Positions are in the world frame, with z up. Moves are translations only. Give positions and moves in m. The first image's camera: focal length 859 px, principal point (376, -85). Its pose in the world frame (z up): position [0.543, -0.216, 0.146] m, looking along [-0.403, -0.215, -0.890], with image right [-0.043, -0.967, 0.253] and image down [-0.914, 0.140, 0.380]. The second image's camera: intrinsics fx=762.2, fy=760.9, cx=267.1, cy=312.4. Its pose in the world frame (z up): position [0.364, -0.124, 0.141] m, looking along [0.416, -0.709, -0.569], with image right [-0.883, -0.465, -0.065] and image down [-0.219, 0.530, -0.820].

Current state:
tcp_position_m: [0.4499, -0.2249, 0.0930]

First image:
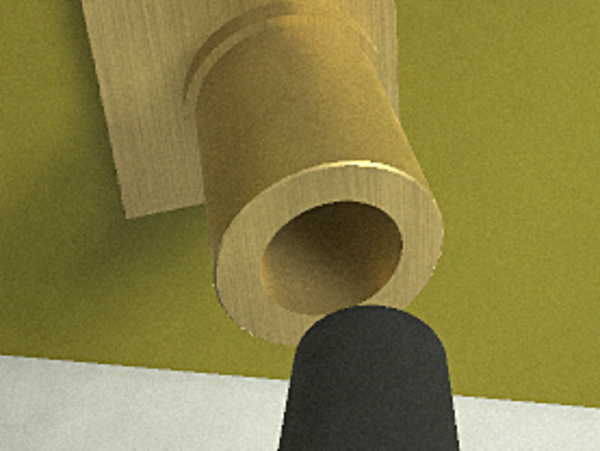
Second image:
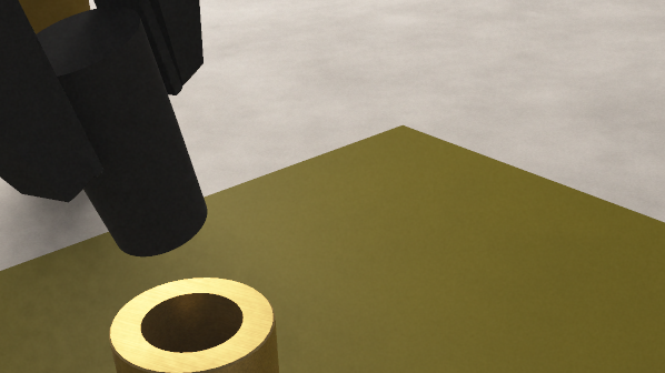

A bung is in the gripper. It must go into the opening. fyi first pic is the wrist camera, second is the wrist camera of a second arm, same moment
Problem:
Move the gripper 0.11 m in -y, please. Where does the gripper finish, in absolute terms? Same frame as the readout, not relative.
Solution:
[0.4499, -0.3349, 0.0930]
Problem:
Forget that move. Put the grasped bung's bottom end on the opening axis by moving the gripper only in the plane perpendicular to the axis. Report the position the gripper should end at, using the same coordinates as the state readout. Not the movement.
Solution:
[0.4457, -0.2246, 0.0930]
